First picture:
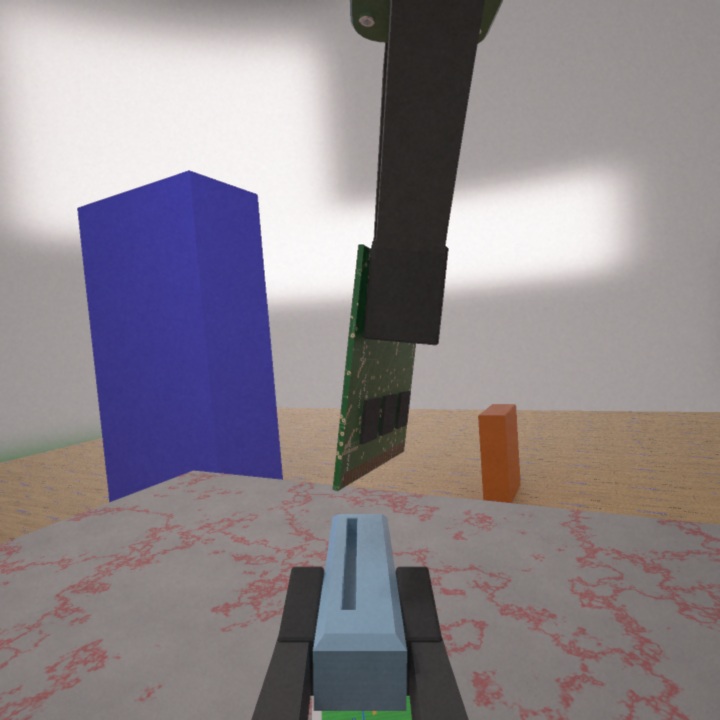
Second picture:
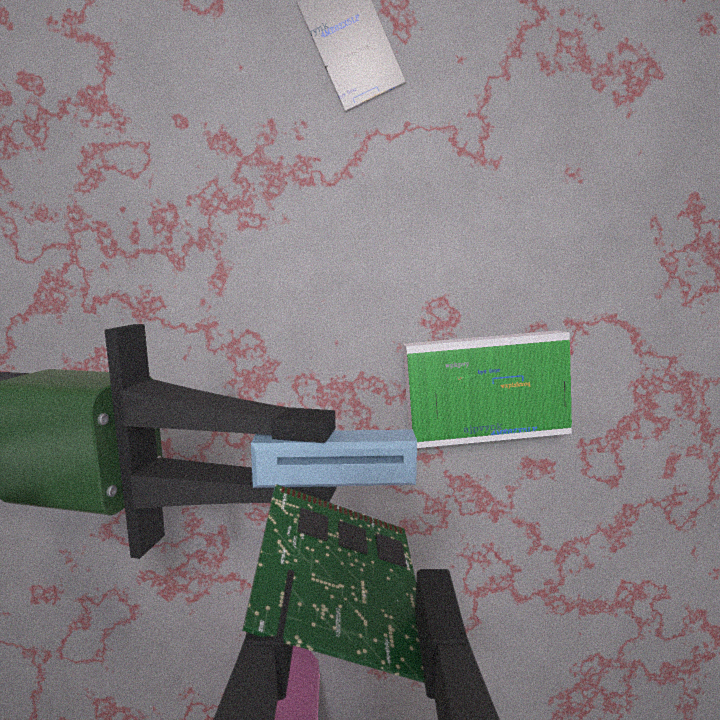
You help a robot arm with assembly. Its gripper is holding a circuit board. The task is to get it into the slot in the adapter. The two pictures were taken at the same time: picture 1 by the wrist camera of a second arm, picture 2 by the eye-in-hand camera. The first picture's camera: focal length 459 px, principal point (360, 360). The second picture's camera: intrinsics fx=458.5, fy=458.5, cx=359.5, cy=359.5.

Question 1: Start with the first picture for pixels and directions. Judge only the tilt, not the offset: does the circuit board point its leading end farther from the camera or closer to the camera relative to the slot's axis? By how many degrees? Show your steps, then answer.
If it were straight, the circuit board would be seen about 73° from end-on
It's seen about 74° from end-on
Its tail end leans 74 - 73 = 1° farther from the camera, so its leading end points closer to the camera
=> 1° closer

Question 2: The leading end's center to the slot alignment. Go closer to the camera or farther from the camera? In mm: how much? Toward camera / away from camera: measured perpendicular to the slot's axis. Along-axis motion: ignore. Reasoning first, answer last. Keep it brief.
The first picture: leading end at (374, 467), slot at (350, 554)
The second picture: leading end at (341, 508), slot at (340, 460)
Let g be the gap along the axis, d the offset away from the first picture's camera, and s the offset to the right in the first picture
s ≈ 6.9 mm
In the first picture it looks 23.3 mm out along the axis: 0.89 g + 0.45 d - 0.01 s = 23.3
In the second picture it looks 0.6 mm across the axis (right is positive): 1.0 d + 0.03 s = 0.6
Solving: g = 26.1 mm, d = 0.4 mm
=> 0.4 mm closer

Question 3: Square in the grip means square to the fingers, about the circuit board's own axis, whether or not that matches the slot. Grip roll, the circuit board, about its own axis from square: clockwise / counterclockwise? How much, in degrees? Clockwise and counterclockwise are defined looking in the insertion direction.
24° clockwise

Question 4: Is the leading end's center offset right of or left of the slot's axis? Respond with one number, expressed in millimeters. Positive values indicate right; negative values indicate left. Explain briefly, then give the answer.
Leading end at (374, 467), slot at (350, 554)
Gap along the axis ≈ 26.1 mm
Pushed straight in, it lands at (374, 554)
Its miss has a component of 23.3 px right
Scale that way ≈ 3.38 px/mm
Offset = 23.3 / 3.38 = 6.9 mm
=> +6.9

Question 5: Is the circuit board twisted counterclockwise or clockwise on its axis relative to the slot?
Clockwise

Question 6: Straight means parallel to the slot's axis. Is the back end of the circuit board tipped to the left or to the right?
right
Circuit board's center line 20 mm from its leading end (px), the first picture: (381, 400)
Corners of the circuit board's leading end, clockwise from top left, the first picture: (333, 489), (399, 451), (403, 452), (339, 491)
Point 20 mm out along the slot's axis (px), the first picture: (350, 488)
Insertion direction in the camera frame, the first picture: [0.00, 1.00, 0.07]
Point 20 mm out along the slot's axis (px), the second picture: (340, 482)
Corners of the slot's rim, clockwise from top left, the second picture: (276, 457), (403, 455), (403, 463), (277, 465)
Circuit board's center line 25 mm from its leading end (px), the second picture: (341, 556)
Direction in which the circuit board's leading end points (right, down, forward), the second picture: [-0.05, -0.30, 0.95]
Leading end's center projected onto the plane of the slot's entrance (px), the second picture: (341, 476)
